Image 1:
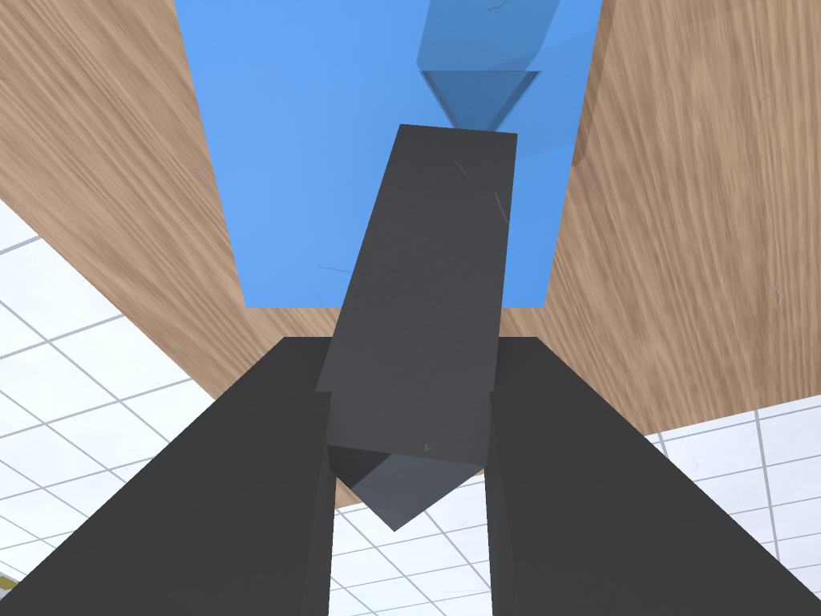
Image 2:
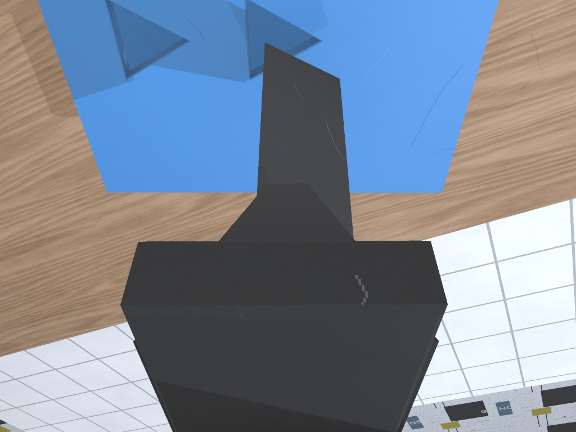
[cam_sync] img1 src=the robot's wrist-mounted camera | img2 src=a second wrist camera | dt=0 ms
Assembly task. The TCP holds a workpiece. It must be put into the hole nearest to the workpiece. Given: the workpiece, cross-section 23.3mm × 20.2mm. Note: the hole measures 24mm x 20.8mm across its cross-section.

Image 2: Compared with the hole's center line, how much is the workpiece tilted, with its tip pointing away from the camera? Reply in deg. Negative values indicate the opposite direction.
-9
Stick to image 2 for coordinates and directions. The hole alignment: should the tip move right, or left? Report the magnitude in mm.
5.6 mm left
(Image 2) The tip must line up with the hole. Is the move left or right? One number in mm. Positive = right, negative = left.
-5.6
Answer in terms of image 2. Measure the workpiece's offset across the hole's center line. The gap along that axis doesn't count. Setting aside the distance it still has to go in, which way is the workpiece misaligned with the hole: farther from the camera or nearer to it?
Farther
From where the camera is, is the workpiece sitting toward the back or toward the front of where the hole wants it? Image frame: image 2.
back
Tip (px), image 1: (456, 157)
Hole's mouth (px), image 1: (478, 103)
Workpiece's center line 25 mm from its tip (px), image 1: (441, 235)
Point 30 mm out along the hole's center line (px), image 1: (489, 187)
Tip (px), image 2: (291, 78)
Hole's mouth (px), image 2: (272, 41)
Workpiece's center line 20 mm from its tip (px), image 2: (290, 130)
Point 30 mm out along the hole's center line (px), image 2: (268, 99)
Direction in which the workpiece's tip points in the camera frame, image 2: [0.00, -0.81, 0.58]
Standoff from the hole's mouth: 12.2 mm
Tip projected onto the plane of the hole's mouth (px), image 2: (291, 57)
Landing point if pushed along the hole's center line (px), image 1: (454, 126)
